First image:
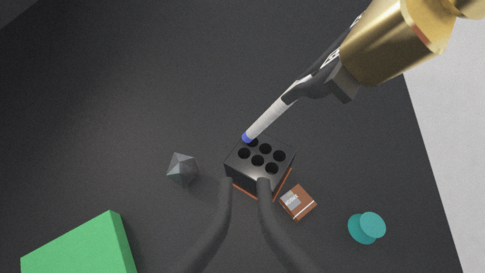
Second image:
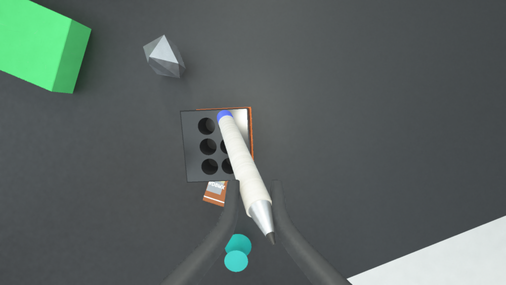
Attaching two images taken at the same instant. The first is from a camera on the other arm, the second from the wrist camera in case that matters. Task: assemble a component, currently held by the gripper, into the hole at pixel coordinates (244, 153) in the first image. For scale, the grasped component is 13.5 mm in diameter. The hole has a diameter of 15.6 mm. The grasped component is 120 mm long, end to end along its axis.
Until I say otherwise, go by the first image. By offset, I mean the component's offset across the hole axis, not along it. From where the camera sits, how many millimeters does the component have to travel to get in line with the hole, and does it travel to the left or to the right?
3.1 mm, to the left

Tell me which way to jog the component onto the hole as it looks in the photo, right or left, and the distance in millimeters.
Left, 3.1 millimeters

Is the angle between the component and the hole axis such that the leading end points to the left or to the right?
Left

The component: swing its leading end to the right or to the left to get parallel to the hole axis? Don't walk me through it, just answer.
Right

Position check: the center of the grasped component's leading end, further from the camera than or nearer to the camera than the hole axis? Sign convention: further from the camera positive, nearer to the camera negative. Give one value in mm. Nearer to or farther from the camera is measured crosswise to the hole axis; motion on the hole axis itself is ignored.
18.6

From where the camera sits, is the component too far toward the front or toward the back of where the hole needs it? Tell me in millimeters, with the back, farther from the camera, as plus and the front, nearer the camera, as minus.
+18.6 mm

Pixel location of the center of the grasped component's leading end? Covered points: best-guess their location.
[246, 138]

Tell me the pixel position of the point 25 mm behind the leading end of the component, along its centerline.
[256, 128]

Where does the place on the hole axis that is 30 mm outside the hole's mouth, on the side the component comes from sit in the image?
[243, 140]

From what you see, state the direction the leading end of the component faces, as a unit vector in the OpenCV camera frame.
[-0.48, 0.47, 0.74]

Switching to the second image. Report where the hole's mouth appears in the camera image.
[206, 126]

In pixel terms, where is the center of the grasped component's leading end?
[224, 116]

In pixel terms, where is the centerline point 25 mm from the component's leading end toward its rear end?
[229, 130]

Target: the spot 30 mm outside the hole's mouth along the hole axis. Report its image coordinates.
[197, 129]

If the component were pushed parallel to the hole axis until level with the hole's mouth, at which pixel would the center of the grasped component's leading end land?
[224, 116]

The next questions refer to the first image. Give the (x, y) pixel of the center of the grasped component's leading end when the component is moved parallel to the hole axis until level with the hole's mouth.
[246, 139]
